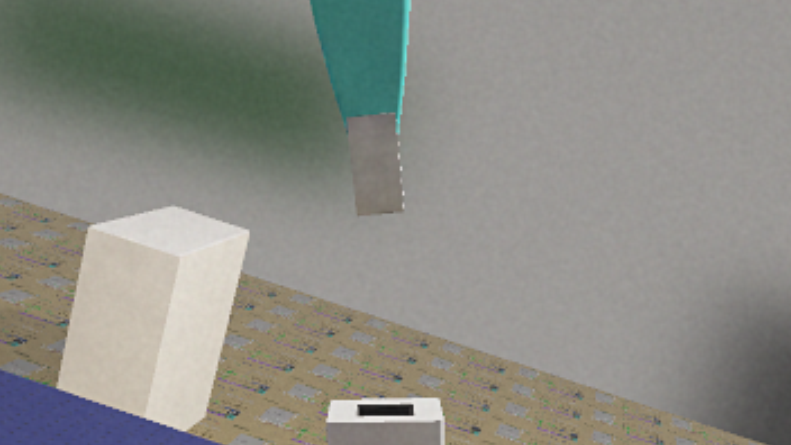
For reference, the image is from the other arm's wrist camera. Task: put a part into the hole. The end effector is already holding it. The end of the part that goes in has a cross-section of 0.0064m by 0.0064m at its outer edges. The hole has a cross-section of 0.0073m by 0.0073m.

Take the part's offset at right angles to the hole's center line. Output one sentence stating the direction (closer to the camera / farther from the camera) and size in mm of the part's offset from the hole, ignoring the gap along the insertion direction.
The part is 3.3 mm farther from the camera.

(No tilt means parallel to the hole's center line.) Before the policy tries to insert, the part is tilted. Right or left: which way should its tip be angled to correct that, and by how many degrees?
Left, 4 degrees
